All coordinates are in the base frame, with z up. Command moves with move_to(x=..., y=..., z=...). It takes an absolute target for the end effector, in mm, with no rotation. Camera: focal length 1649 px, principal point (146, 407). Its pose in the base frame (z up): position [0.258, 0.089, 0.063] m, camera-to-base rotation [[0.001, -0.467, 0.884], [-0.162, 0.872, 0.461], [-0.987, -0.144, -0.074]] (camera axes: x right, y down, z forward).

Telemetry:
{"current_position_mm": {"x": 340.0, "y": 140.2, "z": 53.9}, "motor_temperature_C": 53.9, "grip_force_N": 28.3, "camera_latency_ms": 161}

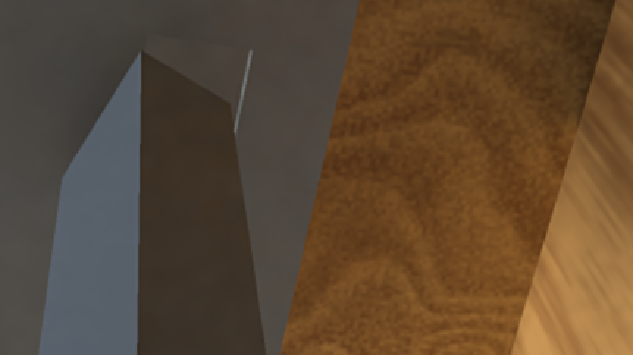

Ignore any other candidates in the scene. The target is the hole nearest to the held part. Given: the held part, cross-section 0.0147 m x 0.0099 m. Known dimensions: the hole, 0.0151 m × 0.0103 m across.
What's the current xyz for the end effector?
{"x": 340.0, "y": 140.2, "z": 53.9}
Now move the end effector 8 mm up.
move_to(x=340.0, y=140.2, z=61.9)
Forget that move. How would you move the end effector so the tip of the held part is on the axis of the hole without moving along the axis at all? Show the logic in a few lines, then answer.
Now at {"x": 340.0, "y": 140.2, "z": 53.9}
Move by {"x": 0.0, "y": -1.0, "z": -4.0}
x: 340.0 + 0.0 = 340.0
y: 140.2 - 1.0 = 139.2
z: 53.9 - 4.0 = 49.9
=> move_to(x=340.0, y=139.2, z=49.9)
